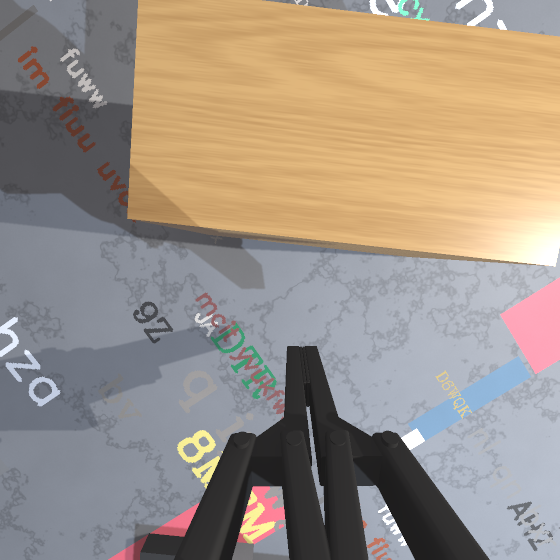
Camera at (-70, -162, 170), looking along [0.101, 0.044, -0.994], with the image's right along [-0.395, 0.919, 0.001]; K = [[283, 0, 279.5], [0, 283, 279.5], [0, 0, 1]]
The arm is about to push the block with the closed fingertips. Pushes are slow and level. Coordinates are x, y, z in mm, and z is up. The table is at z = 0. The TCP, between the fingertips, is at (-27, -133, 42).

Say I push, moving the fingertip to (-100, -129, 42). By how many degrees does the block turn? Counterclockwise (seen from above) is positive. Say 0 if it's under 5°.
17

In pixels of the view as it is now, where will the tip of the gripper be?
(375, 217)

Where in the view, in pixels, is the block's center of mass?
(328, 176)

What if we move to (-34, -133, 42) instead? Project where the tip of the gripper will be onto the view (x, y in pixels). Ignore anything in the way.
(307, 344)

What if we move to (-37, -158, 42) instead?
(259, 317)

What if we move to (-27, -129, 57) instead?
(312, 374)

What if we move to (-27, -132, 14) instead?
(299, 339)
